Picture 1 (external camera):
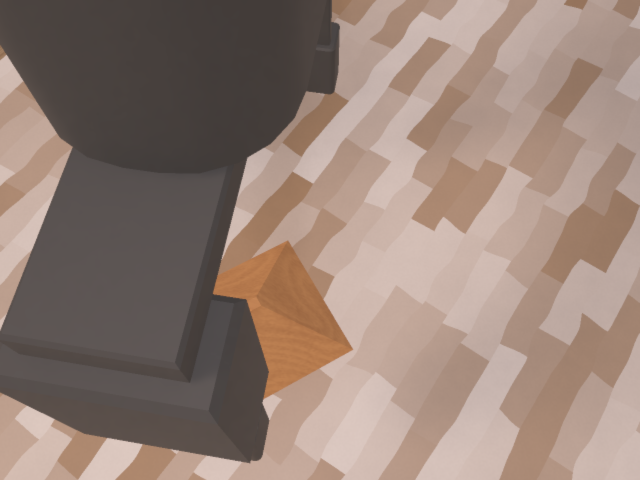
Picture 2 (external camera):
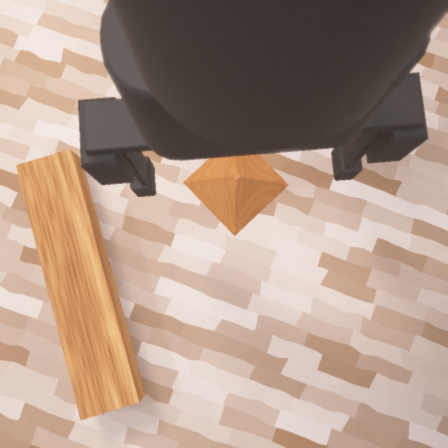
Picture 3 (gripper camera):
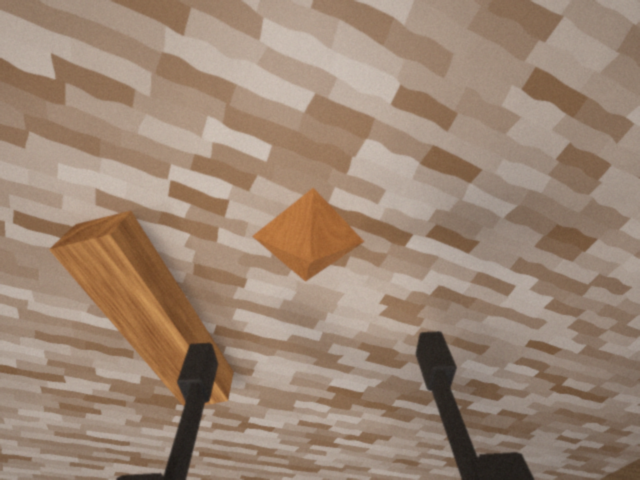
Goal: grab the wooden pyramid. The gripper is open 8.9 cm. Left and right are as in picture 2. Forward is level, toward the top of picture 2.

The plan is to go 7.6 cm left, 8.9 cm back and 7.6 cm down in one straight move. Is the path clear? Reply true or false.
false
